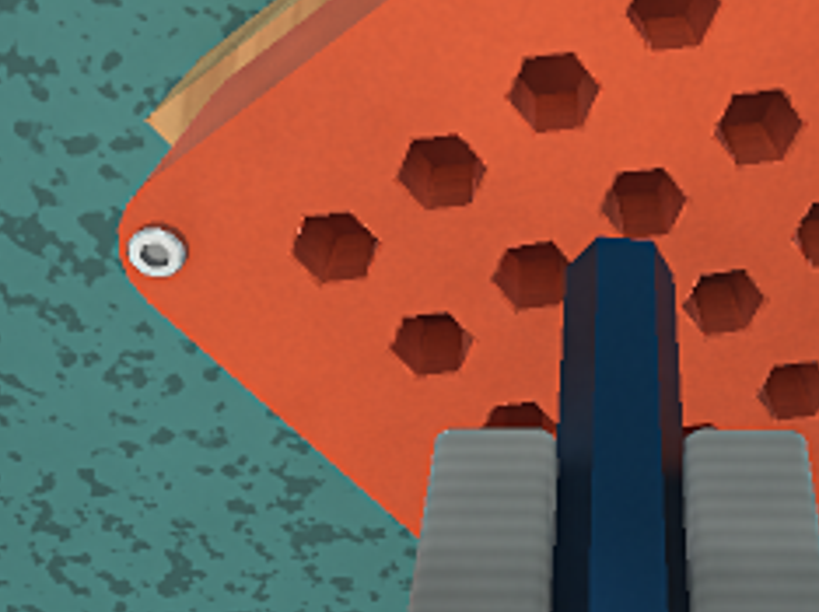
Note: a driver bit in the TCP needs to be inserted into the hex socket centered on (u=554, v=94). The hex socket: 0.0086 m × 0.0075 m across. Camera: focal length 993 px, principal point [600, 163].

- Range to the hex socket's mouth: 9.1 cm
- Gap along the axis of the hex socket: 20.5 mm
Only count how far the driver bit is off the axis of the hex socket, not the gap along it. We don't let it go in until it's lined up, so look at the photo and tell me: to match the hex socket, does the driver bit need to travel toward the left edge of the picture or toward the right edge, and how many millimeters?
Toward the left edge, 3.7 mm
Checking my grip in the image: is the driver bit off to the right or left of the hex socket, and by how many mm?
Right, 3.7 mm
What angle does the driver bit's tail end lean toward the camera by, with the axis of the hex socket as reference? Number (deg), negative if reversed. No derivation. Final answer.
-14.6
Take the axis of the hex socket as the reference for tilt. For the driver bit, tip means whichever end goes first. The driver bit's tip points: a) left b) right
b
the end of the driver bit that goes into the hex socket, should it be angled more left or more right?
left
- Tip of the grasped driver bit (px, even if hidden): [620, 266]
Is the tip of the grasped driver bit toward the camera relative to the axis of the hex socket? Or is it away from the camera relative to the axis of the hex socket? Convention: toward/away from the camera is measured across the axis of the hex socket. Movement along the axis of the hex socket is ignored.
Away
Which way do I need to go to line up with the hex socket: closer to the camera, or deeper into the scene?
Closer to the camera.
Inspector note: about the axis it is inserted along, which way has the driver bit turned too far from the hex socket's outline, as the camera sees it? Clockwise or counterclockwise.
clockwise
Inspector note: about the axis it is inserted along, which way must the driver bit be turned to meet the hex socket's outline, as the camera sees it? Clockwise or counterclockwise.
counterclockwise
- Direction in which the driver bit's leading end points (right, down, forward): [0.01, -0.65, 0.76]
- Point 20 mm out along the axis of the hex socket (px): [561, 194]
